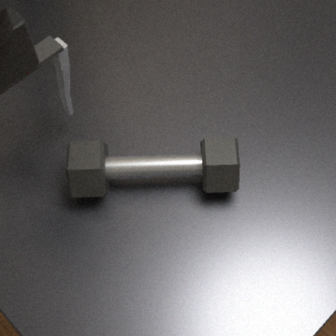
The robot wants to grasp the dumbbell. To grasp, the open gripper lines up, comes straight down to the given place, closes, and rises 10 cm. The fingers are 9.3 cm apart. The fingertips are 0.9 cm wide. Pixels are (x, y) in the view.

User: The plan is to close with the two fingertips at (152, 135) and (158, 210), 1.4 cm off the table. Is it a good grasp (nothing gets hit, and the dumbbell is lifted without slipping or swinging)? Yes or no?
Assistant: Yes
